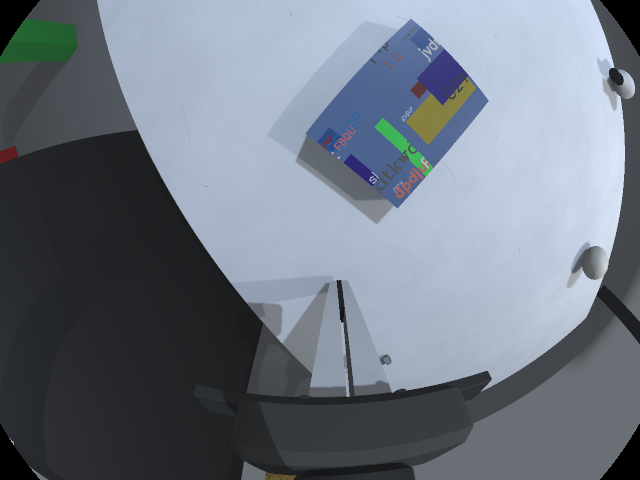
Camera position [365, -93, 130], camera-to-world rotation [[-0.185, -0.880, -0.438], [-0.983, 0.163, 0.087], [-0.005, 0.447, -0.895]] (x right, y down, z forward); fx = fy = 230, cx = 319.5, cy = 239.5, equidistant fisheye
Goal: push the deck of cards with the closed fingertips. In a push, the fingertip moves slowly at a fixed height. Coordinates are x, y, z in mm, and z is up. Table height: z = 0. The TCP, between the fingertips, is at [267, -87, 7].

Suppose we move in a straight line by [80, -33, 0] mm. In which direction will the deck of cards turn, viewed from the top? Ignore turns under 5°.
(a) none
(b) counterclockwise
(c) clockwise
a

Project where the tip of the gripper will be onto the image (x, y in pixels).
[375, 160]
